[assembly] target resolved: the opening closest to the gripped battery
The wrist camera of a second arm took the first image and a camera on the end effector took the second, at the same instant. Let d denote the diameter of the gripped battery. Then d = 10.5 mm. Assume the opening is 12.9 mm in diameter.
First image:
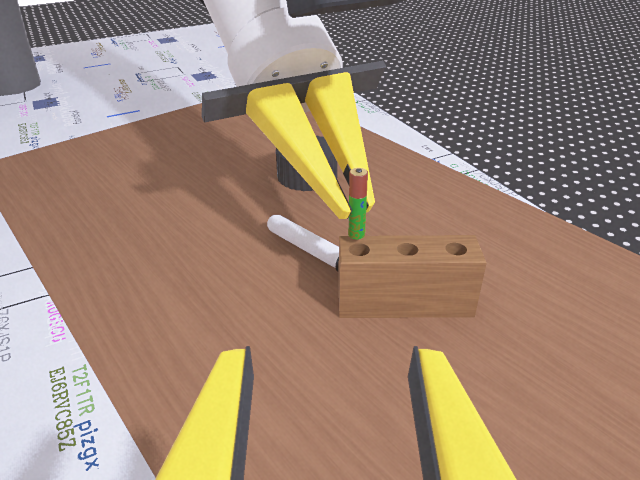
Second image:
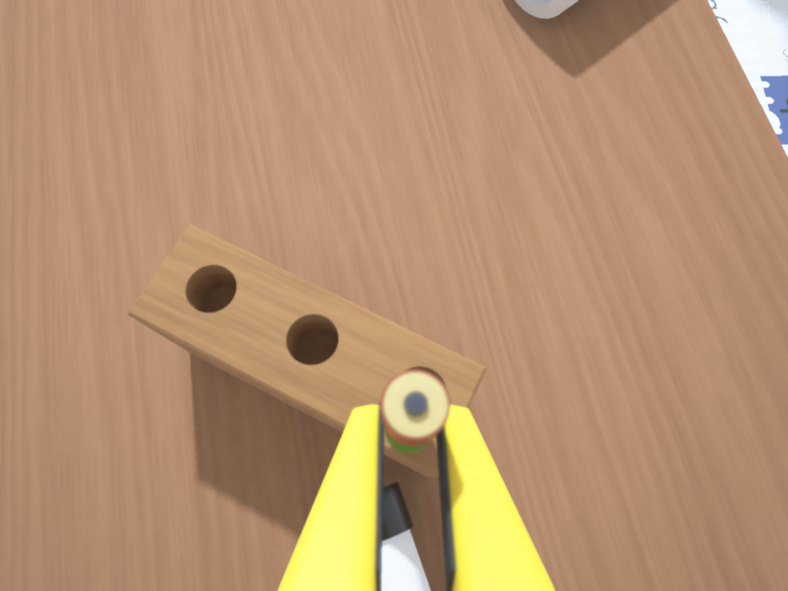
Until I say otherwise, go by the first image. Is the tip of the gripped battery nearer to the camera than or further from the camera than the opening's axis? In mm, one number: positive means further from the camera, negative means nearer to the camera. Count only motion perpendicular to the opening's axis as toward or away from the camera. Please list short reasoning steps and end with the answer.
Tip at (356,234), opening at (359,249)
Gap along the axis ≈ 4.6 mm
Pushed straight in, it lands at (356,240)
Its miss has a component of 8.6 px further from the camera
Scale that way ≈ 0.96 px/mm
Offset = 8.6 / 0.96 = 9.0 mm
Answer: 9.0
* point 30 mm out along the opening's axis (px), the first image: (360,207)
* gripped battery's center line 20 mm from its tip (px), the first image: (357,207)
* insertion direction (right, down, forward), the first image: [0.02, 0.81, 0.59]
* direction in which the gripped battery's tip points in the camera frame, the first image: [0.02, 0.81, 0.59]
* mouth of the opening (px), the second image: (419,393)
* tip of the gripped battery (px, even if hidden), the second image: (408,429)
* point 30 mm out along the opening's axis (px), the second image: (427,369)
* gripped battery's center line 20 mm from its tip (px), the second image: (410,420)
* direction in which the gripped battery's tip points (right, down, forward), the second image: [0.00, 0.32, 0.95]
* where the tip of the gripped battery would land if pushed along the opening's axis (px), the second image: (407,430)
